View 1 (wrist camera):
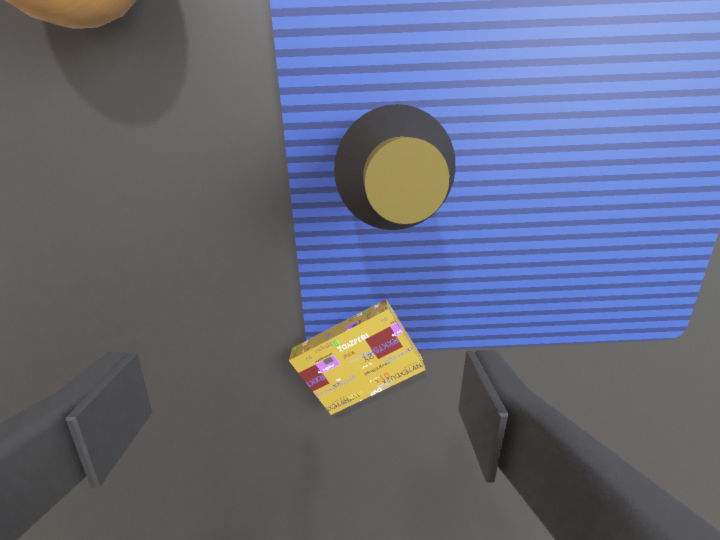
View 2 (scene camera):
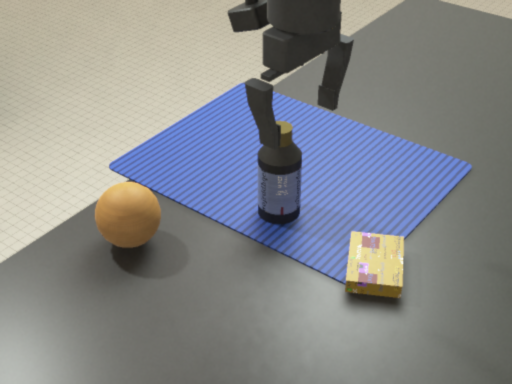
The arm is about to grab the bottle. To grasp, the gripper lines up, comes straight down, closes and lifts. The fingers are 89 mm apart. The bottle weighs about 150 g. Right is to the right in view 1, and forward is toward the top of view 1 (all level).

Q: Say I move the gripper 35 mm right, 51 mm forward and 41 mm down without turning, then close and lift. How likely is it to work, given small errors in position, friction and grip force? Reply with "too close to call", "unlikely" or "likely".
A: likely

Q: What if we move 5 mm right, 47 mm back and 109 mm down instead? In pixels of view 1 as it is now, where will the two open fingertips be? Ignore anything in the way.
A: (265, 328) and (411, 328)

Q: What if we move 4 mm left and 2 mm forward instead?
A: (129, 377) and (447, 375)

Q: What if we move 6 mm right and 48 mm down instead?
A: (223, 304) and (442, 304)

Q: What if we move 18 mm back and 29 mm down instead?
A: (197, 372) and (435, 370)
